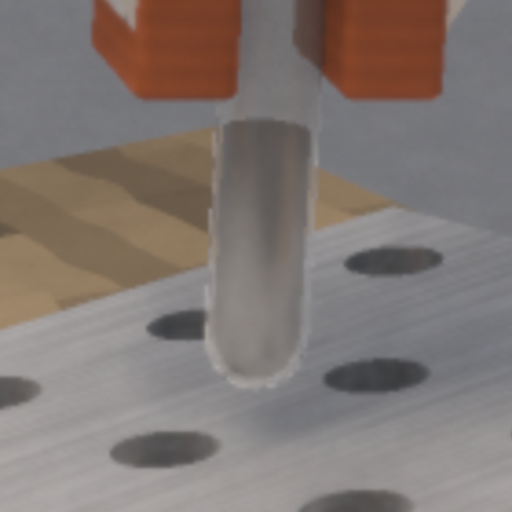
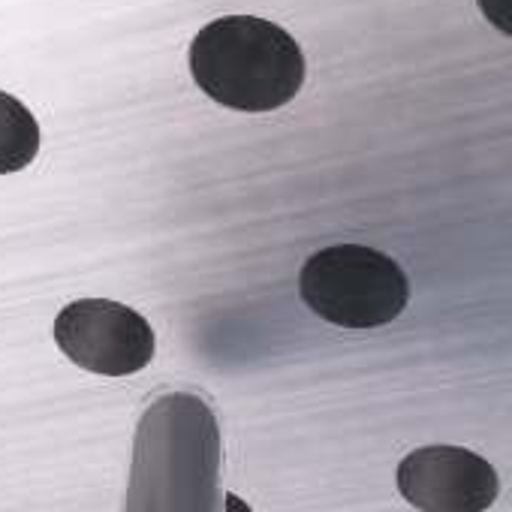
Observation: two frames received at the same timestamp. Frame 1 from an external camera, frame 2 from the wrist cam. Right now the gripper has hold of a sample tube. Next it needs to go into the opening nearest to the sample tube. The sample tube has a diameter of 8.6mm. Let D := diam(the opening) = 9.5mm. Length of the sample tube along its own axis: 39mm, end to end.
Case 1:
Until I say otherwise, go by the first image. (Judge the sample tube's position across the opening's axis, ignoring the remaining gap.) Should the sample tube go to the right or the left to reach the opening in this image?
The left
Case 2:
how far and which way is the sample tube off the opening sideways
7.8 mm right
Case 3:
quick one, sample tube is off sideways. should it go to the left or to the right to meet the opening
to the left
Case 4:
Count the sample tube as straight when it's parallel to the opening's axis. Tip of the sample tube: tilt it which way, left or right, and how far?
7° to the right
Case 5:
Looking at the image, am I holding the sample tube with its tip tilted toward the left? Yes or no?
Yes
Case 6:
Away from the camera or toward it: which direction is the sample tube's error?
Away from the camera.
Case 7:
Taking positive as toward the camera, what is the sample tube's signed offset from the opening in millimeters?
-1.4 mm
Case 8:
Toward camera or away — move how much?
1.4 mm toward the camera.
